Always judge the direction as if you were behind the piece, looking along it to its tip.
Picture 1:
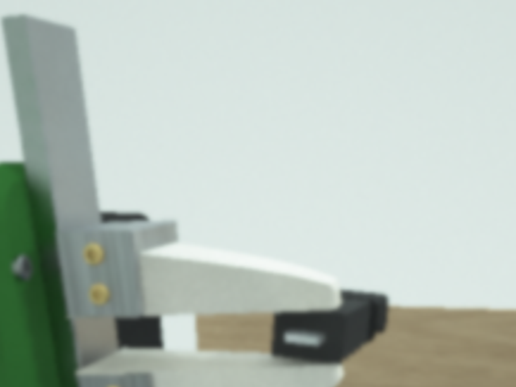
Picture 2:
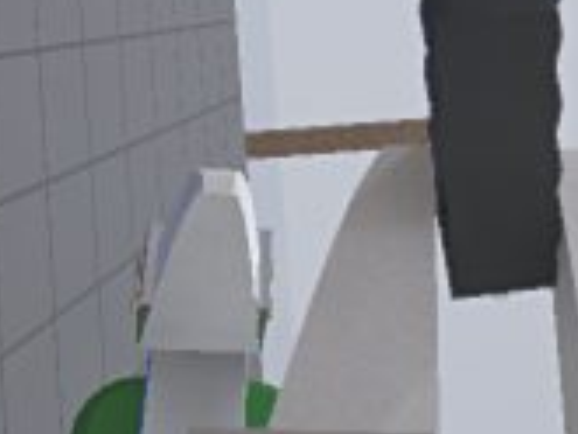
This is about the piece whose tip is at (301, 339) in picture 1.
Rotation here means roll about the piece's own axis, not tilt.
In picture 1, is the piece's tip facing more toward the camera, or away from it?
Toward
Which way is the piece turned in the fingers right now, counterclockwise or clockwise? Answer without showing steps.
Counterclockwise
